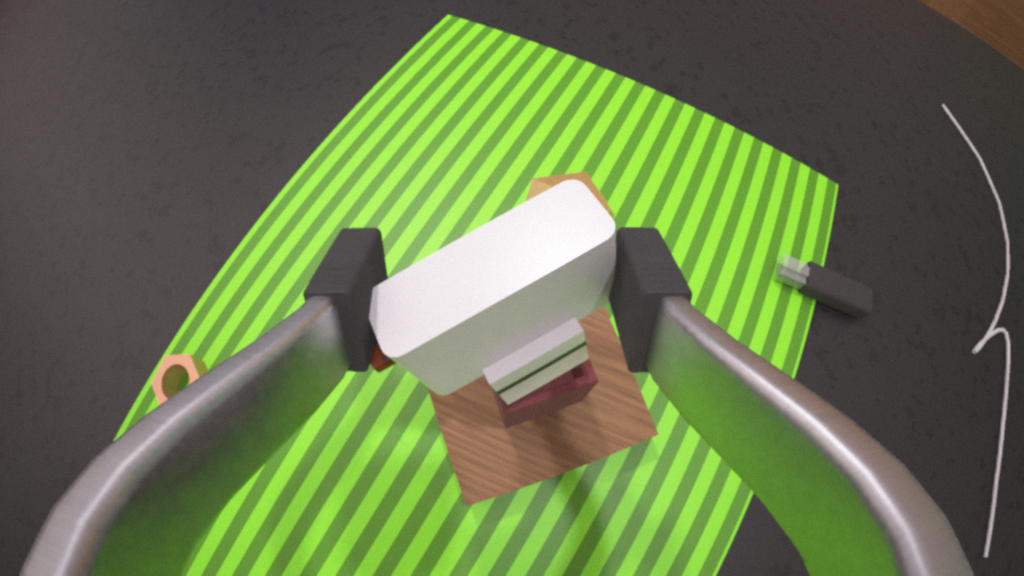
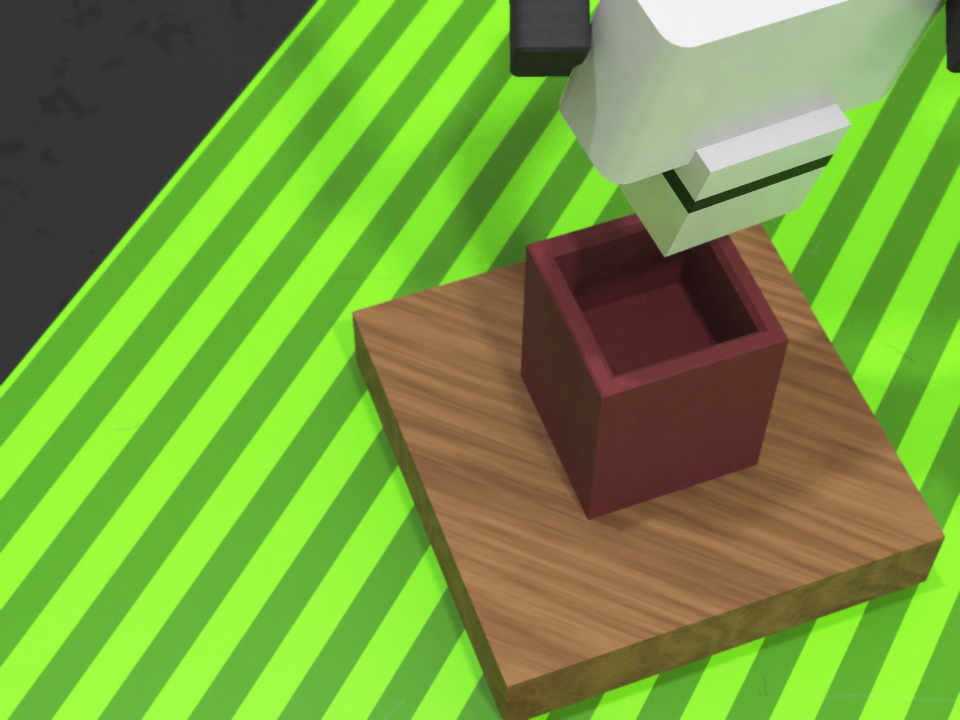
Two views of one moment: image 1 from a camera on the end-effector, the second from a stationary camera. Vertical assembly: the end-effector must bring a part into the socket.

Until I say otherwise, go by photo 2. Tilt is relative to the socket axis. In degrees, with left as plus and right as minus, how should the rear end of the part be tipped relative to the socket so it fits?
+12°

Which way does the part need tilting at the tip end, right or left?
Right

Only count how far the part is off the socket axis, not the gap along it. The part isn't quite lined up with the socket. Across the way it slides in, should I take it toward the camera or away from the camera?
toward

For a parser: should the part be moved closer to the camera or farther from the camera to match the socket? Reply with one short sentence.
It should be moved closer to the camera.

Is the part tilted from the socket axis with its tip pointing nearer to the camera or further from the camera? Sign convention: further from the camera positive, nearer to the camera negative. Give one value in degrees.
1

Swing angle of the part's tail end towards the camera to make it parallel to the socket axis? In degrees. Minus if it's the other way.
-1

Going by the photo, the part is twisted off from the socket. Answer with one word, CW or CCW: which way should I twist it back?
CW

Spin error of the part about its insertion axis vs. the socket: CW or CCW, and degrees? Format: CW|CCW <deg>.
CCW 9

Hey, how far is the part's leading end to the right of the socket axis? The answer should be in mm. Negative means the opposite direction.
2.3

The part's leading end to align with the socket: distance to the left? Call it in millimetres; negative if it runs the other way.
2.3

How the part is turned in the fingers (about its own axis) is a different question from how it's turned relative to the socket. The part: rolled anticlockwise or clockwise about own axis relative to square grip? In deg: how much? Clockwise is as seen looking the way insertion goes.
27 degrees anticlockwise
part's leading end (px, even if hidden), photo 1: [527, 346]
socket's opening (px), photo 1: [535, 352]
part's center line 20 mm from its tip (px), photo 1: [513, 317]
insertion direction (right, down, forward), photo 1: [0.00, 0.40, 0.92]
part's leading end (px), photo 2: [688, 173]
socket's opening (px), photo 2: [655, 289]
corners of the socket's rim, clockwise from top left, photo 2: [554, 253], [694, 212], [759, 327], [614, 372]
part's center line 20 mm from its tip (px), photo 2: [733, 86]
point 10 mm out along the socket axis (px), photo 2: [661, 249]
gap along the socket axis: 22.2 mm
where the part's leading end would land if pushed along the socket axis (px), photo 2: [673, 266]
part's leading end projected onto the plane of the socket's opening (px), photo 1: [525, 366]

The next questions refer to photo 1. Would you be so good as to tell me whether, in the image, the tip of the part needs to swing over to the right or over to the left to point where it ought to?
It needs to swing 12° over to the left.

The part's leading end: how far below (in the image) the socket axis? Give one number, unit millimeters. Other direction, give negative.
4.4
